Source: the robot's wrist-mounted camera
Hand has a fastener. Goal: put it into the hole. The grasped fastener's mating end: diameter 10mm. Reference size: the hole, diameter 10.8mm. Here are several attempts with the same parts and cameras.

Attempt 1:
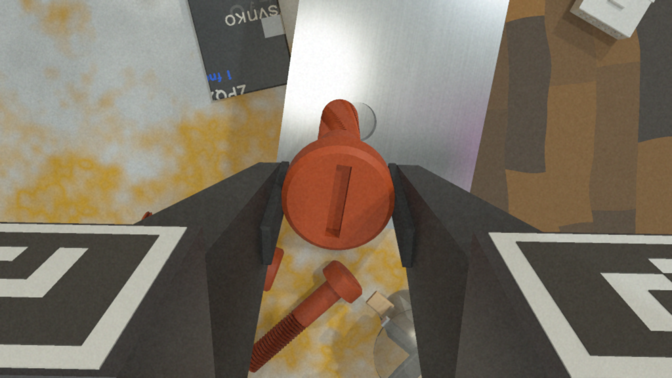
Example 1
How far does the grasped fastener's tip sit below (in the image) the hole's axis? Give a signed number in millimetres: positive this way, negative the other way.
-1.6
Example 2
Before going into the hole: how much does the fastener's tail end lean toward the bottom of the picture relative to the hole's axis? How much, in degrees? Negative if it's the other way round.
12
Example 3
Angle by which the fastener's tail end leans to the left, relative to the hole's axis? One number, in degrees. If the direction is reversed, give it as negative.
1
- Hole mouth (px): (356, 122)

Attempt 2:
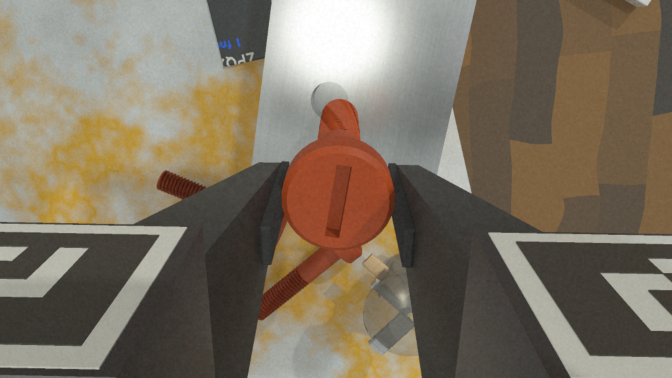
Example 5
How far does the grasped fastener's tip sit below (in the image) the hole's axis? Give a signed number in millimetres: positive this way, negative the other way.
3.1
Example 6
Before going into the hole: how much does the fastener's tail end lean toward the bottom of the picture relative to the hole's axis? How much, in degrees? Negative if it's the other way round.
6
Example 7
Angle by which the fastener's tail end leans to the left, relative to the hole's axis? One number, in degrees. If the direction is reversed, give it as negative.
-6
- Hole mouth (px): (329, 100)

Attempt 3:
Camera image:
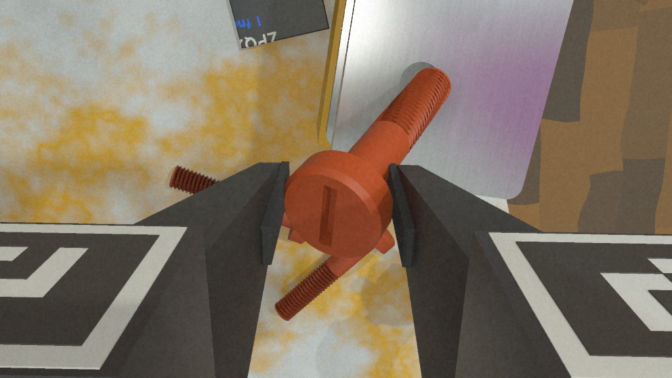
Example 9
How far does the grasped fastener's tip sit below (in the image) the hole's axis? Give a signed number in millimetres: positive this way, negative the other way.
0.0
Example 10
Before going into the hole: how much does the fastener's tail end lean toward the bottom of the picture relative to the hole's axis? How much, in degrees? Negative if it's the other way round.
16
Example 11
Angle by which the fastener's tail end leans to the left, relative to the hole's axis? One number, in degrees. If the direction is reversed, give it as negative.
28
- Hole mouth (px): (420, 83)

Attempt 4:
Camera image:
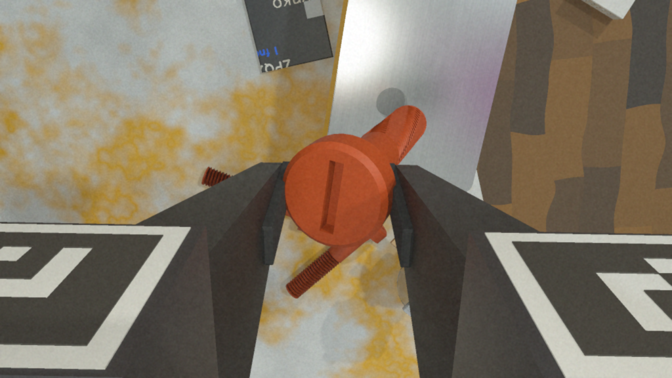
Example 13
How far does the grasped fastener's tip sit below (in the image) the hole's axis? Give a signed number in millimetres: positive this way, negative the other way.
-0.2
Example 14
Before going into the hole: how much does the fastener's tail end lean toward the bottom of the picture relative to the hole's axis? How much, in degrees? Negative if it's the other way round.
4
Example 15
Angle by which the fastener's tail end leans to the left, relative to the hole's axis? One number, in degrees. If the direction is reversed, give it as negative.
20
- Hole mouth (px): (391, 103)

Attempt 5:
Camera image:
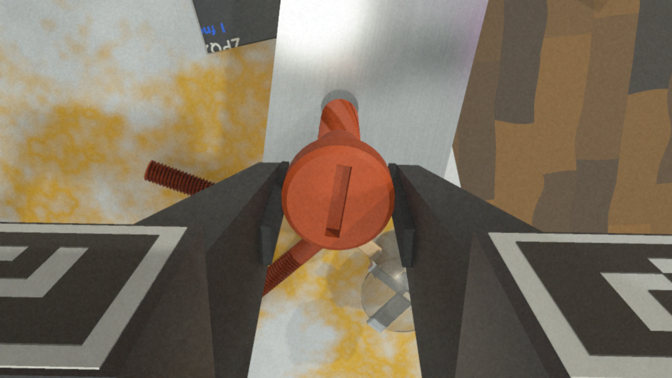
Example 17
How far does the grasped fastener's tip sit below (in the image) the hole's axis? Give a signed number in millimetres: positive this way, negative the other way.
0.0
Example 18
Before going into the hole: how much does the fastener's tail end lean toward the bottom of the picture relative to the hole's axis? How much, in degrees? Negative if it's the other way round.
0
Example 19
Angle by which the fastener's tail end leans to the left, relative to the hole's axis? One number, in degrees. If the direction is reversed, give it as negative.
0
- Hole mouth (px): (339, 108)

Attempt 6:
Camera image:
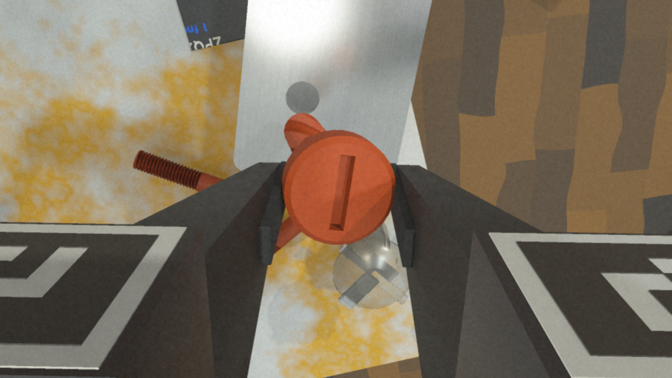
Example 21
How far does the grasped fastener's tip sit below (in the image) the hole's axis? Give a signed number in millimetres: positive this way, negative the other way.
2.6
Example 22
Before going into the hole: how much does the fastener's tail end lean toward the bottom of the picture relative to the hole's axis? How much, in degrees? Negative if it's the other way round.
-5
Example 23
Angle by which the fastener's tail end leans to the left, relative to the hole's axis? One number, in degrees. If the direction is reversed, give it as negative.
-11
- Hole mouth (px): (302, 98)

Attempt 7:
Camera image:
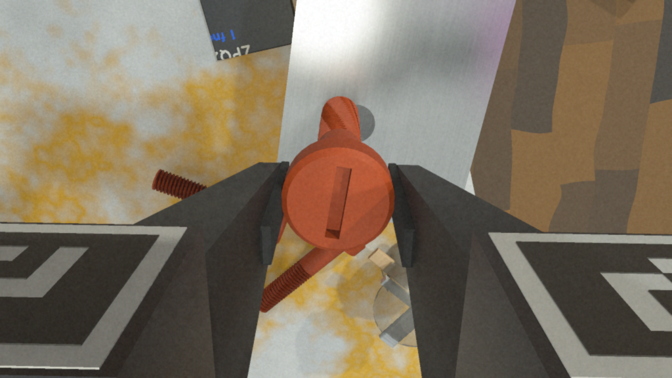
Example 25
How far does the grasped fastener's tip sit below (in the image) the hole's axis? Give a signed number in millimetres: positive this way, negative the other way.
-3.5
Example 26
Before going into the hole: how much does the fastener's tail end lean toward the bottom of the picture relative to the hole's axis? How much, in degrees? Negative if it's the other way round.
1
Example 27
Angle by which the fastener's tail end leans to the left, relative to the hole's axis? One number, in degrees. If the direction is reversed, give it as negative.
-1
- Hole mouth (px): (355, 123)

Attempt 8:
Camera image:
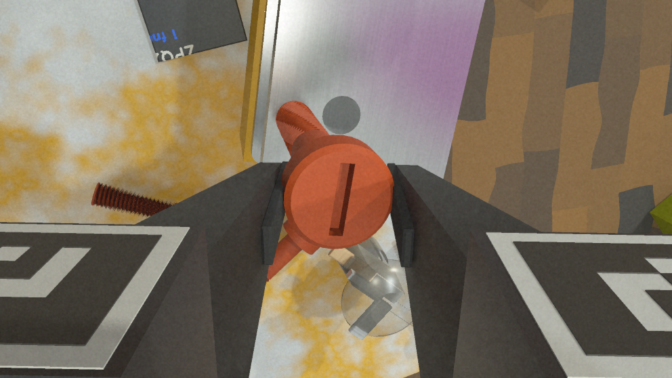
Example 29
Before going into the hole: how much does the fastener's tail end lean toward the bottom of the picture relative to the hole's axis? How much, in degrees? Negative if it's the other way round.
0
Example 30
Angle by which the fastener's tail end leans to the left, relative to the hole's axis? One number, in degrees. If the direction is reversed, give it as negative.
0
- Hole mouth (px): (341, 115)
